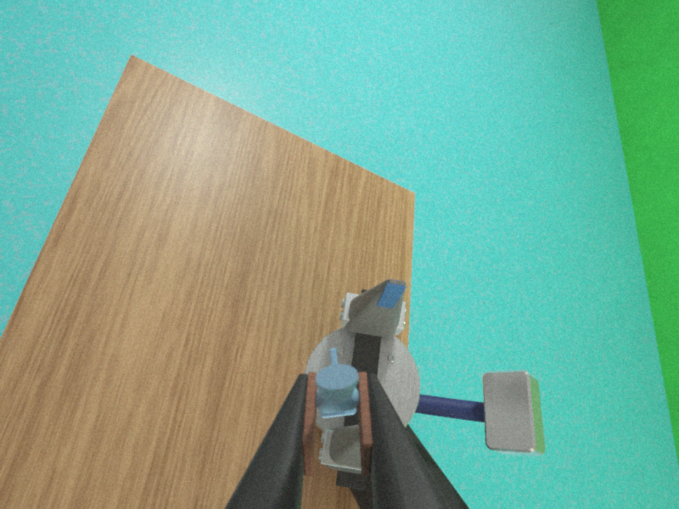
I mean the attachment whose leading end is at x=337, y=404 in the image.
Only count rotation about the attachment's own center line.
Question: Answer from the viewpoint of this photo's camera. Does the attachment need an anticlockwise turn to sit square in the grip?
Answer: No

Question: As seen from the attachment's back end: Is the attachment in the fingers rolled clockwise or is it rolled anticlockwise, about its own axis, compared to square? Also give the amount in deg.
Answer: Anticlockwise, 7°

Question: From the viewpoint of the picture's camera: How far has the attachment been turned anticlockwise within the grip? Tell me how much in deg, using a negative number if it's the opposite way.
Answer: 7
